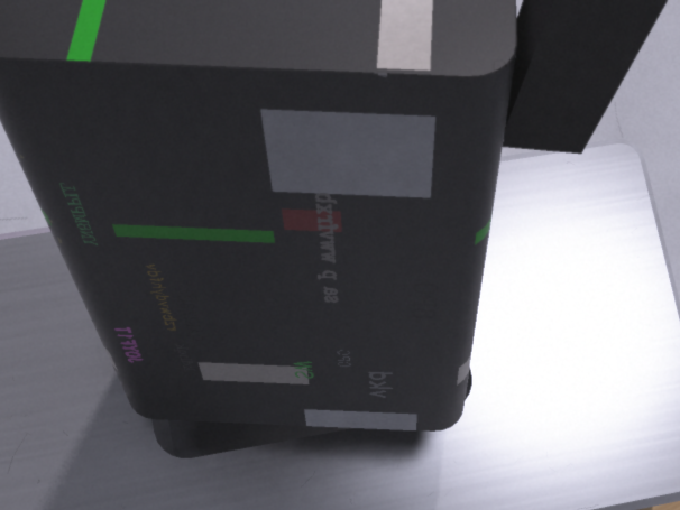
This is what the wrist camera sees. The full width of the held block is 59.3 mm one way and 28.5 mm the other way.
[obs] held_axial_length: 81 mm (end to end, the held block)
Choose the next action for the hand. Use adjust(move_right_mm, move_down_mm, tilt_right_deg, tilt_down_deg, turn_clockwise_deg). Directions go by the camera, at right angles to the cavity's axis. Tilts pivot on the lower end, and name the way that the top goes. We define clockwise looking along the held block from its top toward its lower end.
adjust(1.2, -1.6, 4, 19, -15)

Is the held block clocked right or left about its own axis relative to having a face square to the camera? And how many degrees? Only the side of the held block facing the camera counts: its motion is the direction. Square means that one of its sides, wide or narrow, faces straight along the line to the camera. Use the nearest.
left, 12°

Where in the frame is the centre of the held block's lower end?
[300, 356]

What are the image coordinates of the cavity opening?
[307, 357]

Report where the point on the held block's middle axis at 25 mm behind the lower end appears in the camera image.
[289, 274]

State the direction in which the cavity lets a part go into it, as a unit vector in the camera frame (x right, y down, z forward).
[-0.10, 0.16, 0.98]

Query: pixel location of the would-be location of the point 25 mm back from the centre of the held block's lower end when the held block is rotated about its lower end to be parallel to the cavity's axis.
[301, 323]

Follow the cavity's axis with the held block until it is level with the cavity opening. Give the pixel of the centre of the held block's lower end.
[300, 365]

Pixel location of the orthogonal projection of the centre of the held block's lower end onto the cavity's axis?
[307, 347]
